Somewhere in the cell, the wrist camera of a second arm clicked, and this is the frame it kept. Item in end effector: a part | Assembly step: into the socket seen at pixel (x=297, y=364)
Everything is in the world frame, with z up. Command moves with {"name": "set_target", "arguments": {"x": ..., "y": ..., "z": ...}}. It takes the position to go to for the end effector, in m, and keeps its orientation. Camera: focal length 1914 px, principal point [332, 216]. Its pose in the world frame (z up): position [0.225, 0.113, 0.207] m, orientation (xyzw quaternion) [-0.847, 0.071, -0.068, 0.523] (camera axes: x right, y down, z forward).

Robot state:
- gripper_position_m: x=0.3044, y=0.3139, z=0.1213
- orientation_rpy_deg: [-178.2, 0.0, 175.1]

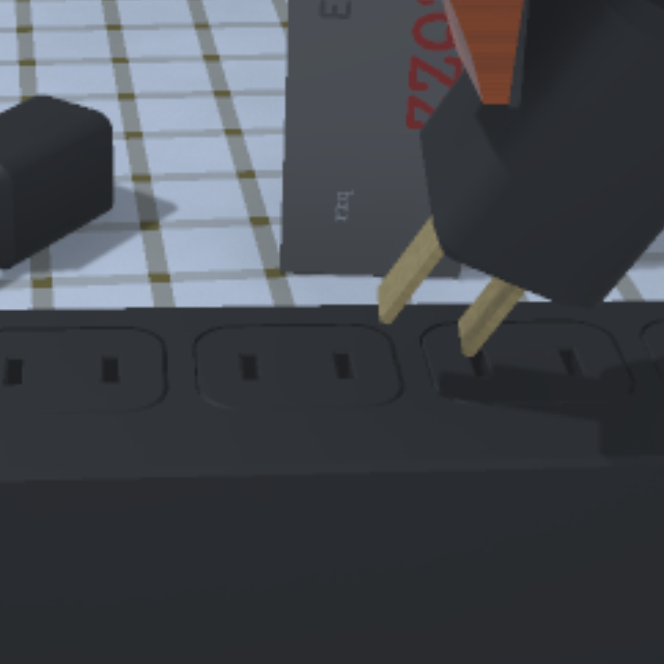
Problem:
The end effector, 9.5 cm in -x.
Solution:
{"name": "set_target", "arguments": {"x": 0.2094, "y": 0.3139, "z": 0.1213}}
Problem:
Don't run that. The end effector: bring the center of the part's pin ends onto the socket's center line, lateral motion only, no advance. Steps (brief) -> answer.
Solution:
Now at x=0.3044, y=0.3139, z=0.1213
Move by x=-0.0158, y=0.0045, z=0.0000
x: 0.3044 - 0.0158 = 0.2886
y: 0.3139 + 0.0045 = 0.3184
z: 0.1213 + 0.0000 = 0.1213
Final answer: {"name": "set_target", "arguments": {"x": 0.2886, "y": 0.3184, "z": 0.1213}}
